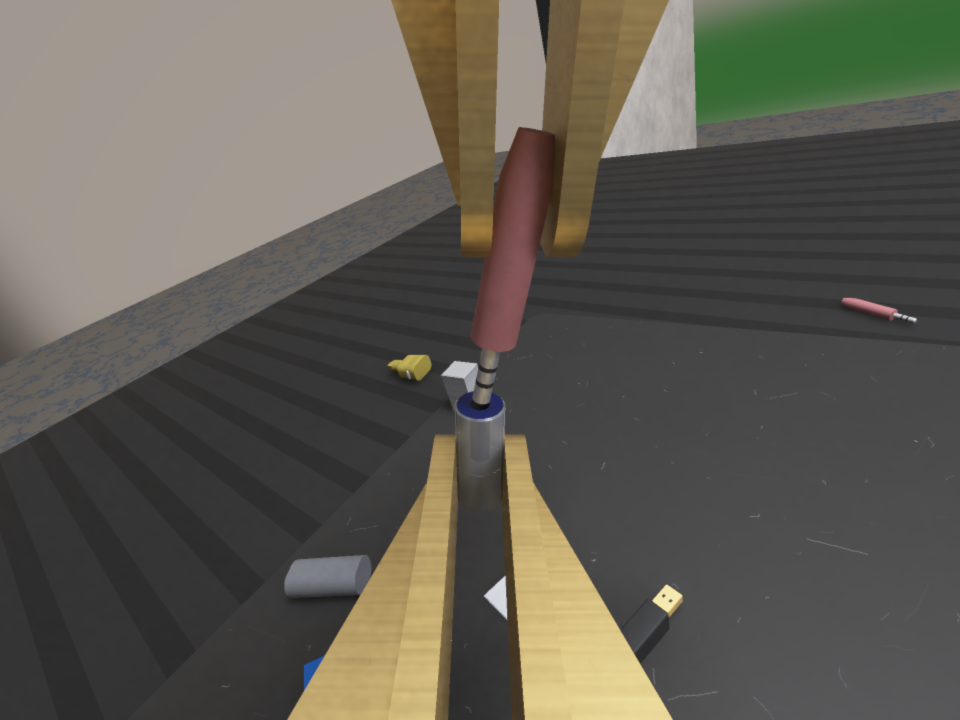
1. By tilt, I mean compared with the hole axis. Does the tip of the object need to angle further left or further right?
Further right

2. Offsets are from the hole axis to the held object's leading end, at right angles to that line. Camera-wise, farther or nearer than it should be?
Nearer

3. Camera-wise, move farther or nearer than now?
Farther
